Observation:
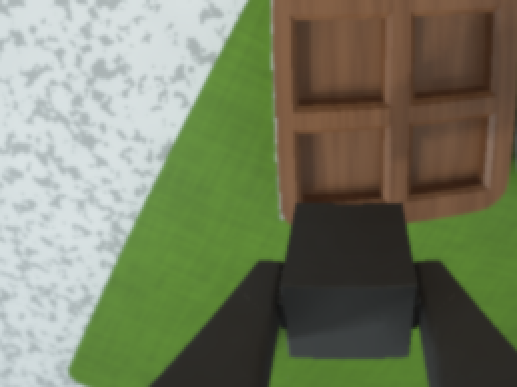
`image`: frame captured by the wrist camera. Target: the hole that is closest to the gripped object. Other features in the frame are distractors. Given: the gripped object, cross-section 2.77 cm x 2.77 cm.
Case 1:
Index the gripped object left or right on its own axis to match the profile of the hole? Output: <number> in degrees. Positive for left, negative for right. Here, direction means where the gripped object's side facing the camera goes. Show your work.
Across its leading end, its midline runs from (300, 240) to (398, 240)
Matched to the hole, that would run from (300, 240) to (398, 240)
So it's rolled about 0°
So: 0
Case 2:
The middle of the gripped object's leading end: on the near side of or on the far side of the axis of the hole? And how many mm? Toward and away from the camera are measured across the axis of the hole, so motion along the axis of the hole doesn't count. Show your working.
Leading end at (349, 241), hole at (343, 170)
Gap along the axis ≈ 46.8 mm
Pushed straight in, it lands at (329, 168)
Its miss has a component of 5.7 px to the near side
Scale that way ≈ 2.32 px/mm
Offset = 5.7 / 2.32 = 2.5 mm
So: Near side, 2.5 mm
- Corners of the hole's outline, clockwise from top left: (299, 135), (386, 130), (384, 201), (302, 207)
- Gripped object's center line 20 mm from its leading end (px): (349, 290)
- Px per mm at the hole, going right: 2.7
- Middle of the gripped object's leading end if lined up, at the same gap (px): (367, 243)
